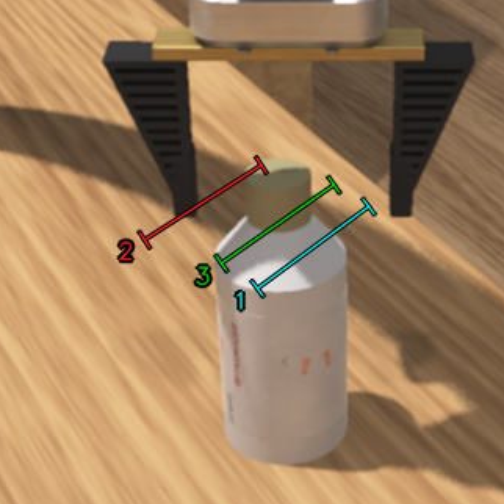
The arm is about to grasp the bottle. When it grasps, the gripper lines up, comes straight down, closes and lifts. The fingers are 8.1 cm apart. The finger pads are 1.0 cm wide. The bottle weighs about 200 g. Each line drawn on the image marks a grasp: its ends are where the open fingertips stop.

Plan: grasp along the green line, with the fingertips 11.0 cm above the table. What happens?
It's held firmly, and lifts cleanly.
